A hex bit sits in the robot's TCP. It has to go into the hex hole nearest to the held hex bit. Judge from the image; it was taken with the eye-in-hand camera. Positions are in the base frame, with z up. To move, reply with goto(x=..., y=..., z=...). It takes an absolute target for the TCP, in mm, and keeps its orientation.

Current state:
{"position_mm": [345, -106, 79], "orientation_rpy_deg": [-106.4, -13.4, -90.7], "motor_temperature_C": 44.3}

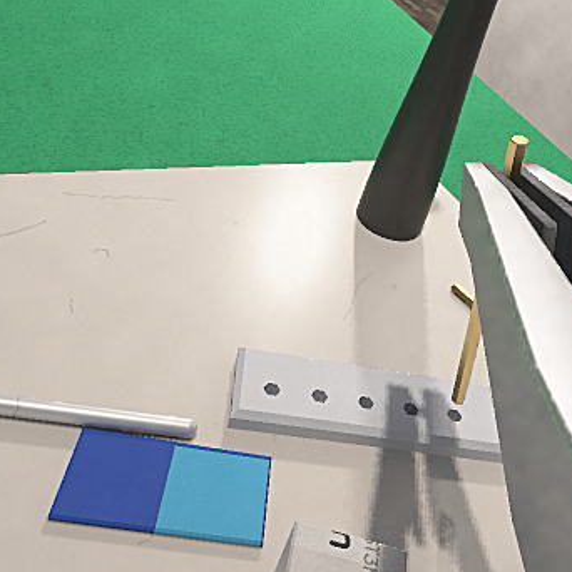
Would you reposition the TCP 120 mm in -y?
goto(x=345, y=-226, z=79)
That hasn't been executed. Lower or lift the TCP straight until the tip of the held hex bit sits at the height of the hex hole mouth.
goto(x=345, y=-106, z=69)
